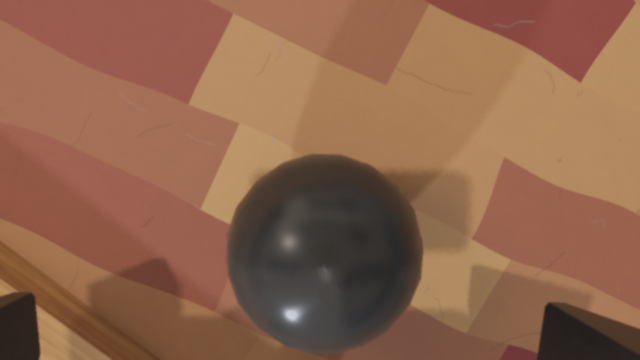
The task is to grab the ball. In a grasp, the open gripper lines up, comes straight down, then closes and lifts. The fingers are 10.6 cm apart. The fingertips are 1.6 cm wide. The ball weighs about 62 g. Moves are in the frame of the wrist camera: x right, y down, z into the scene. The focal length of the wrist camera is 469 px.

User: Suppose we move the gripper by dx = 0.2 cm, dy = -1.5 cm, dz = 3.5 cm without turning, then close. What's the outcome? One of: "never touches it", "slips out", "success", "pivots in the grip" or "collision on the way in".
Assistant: success
